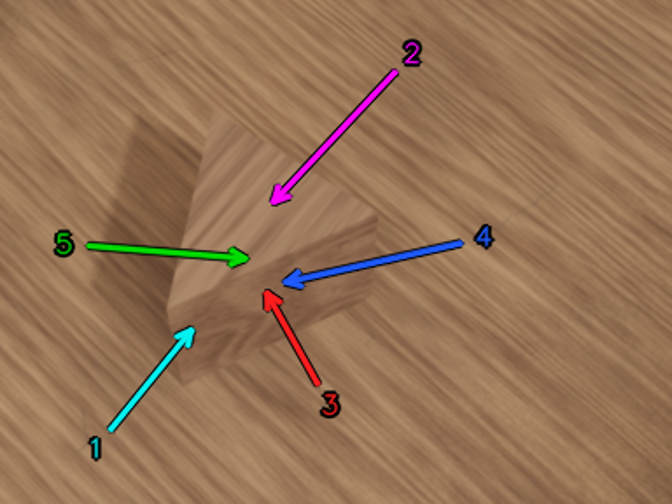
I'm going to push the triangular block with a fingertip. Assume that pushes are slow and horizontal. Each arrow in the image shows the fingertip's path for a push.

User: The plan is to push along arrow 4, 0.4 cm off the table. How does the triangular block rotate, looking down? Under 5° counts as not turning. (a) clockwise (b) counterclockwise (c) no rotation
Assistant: a
